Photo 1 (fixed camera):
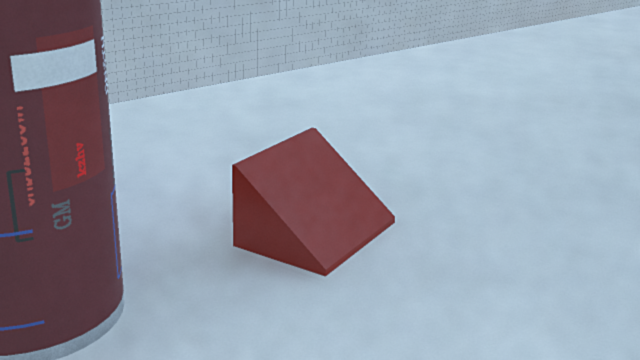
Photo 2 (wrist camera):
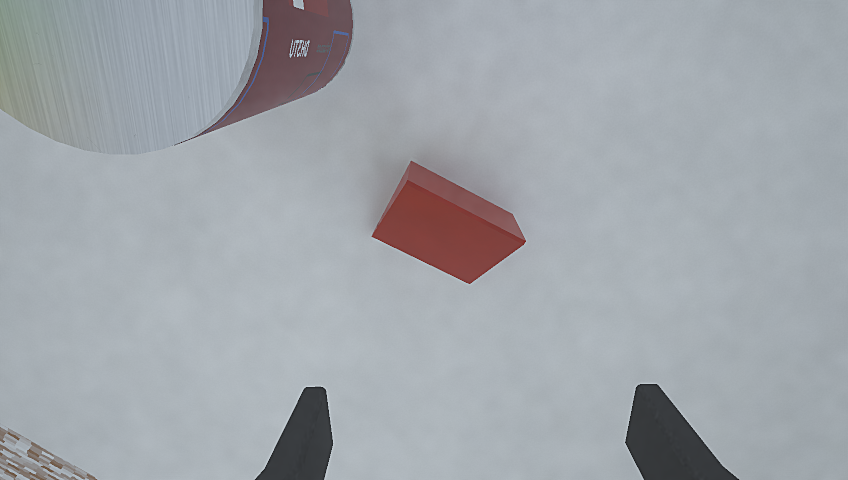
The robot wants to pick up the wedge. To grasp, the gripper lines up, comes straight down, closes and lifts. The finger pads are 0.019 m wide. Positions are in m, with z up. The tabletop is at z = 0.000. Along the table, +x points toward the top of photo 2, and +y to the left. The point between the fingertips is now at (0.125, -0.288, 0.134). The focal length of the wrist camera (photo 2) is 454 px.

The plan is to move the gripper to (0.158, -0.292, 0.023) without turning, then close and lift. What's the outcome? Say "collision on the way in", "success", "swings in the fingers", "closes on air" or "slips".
slips
